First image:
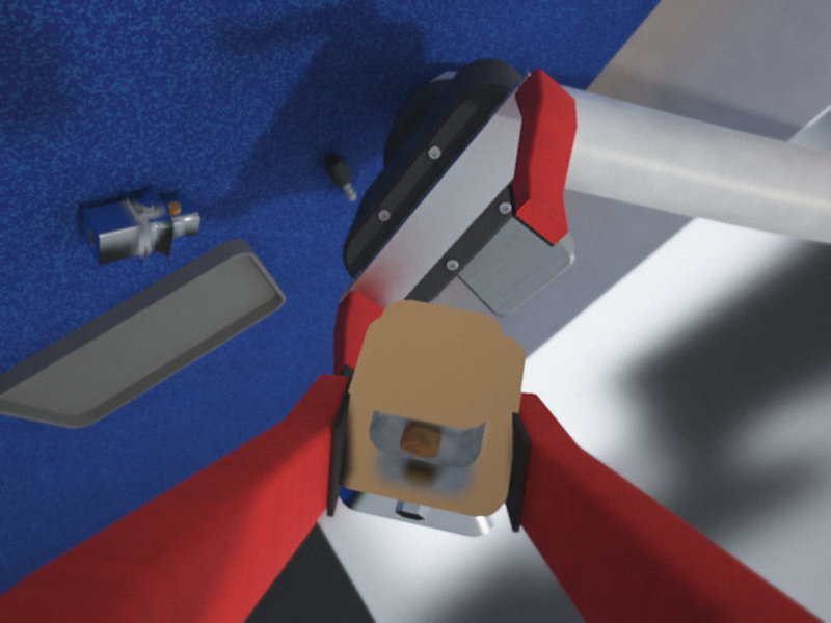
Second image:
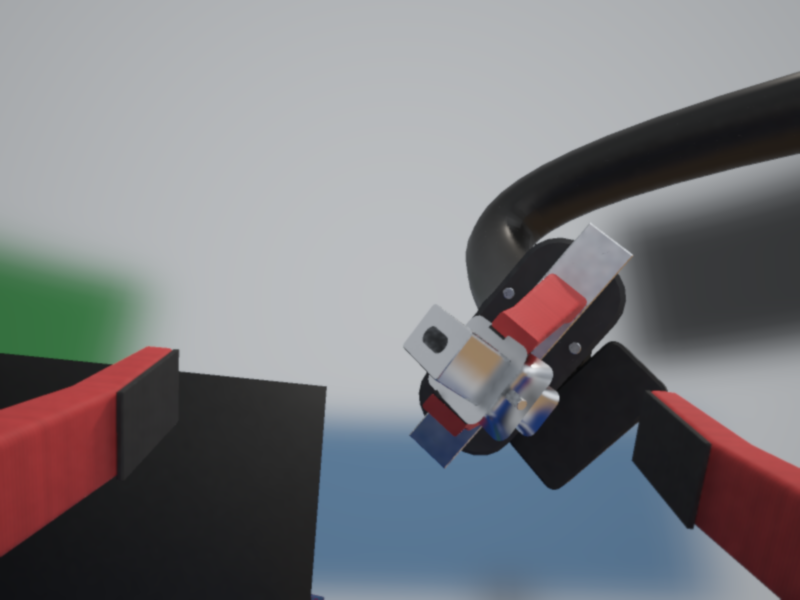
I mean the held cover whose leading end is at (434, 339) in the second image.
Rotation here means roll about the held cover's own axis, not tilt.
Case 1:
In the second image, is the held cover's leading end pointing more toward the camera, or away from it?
toward
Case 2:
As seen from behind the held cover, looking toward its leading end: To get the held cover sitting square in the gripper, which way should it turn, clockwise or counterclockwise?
counterclockwise
